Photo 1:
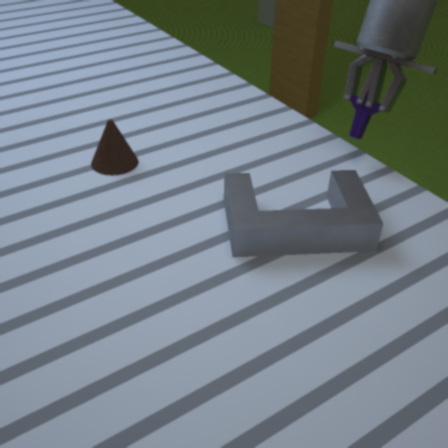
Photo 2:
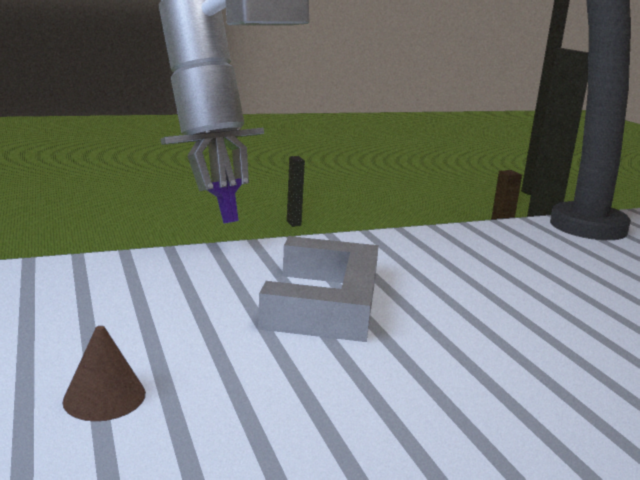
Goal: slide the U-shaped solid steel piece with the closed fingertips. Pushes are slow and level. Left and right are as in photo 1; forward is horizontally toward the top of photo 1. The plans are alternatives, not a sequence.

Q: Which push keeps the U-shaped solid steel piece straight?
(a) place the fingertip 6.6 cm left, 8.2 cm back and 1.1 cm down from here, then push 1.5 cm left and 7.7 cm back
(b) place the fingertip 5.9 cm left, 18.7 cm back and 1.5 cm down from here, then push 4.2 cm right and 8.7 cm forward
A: (a)

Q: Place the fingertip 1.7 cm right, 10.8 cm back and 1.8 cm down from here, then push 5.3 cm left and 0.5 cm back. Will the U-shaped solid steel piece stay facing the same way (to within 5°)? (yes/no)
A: yes

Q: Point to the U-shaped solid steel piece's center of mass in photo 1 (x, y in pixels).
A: (299, 217)

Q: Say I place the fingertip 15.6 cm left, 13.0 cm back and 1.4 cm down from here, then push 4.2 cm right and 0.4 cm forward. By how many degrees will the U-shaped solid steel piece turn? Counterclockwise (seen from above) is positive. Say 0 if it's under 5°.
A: 0

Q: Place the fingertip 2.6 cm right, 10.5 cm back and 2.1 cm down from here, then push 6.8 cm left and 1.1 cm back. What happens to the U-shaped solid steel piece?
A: It slides along with almost no turn.

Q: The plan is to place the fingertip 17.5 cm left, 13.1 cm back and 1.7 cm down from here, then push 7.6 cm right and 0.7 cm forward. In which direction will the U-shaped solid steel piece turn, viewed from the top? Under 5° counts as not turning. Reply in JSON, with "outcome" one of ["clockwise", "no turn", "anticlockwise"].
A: {"outcome": "no turn"}

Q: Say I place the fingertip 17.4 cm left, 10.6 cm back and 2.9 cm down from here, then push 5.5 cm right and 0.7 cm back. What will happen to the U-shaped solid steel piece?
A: It slides along with almost no turn.

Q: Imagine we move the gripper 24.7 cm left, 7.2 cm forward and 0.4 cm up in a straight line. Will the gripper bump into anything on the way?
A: No

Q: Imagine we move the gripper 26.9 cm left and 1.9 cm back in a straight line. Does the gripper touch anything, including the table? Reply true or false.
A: true

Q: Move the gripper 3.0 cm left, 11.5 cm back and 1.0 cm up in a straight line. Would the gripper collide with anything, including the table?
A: No
